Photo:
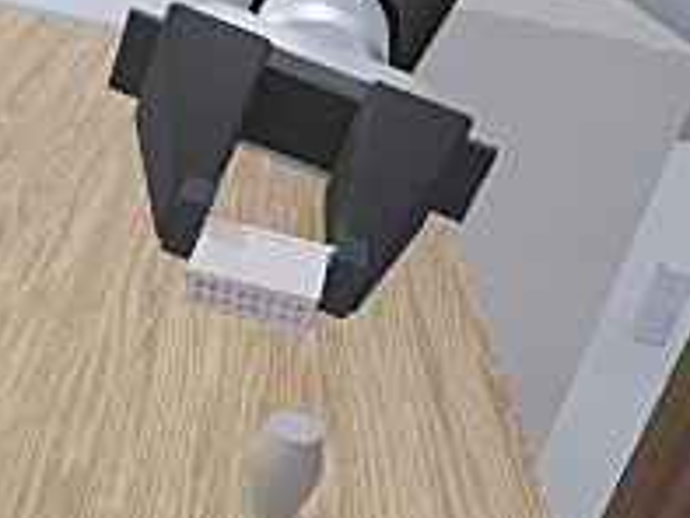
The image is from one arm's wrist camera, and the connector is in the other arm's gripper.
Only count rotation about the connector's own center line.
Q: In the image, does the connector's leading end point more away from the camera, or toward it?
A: Toward
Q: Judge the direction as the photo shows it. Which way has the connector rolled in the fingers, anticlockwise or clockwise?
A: Anticlockwise
